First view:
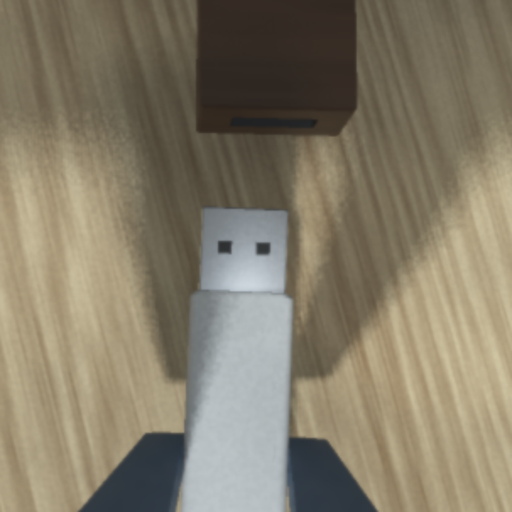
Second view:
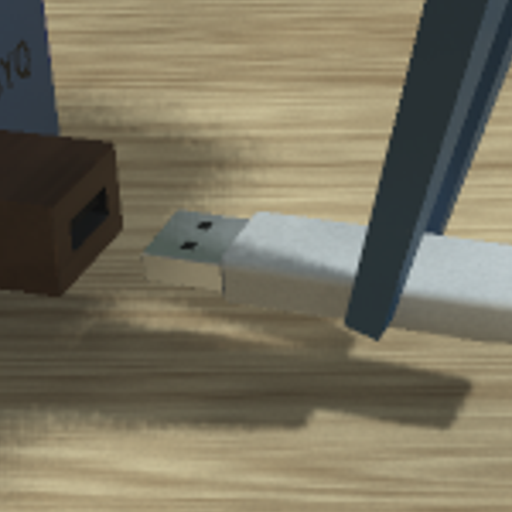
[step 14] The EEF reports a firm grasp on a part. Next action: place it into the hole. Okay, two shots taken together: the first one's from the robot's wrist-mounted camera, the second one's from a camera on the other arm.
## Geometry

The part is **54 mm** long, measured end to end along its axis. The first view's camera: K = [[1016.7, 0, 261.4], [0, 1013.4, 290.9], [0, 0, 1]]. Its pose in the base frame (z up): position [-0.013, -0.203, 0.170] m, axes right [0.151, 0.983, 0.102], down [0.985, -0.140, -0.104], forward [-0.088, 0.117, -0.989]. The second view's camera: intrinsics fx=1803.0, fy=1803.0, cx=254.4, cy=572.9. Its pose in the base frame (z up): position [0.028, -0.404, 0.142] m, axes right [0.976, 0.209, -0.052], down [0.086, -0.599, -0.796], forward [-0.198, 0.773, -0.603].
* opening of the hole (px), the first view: (273,122)
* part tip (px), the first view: (245,210)
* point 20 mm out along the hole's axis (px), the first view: (274,261)
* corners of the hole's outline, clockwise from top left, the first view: (231,117), (318,119), (313,128), (229,126)
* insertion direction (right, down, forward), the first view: [0.00, -0.99, 0.10]
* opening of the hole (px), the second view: (89,219)
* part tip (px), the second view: (161,244)
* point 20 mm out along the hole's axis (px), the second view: (220,235)
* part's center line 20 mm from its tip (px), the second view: (295,264)
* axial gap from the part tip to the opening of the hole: 12.7 mm
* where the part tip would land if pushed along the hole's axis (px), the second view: (77,233)
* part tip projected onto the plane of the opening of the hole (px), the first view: (245,122)
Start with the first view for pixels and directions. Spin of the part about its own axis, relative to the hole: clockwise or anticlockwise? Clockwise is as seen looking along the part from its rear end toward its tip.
anticlockwise
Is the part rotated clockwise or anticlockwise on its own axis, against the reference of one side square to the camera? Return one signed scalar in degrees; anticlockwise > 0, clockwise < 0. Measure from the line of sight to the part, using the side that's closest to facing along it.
0
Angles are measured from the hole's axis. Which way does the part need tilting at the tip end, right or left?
Left
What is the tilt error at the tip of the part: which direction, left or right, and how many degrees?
Right, 2°
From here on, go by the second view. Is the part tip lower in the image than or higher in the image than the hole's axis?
lower
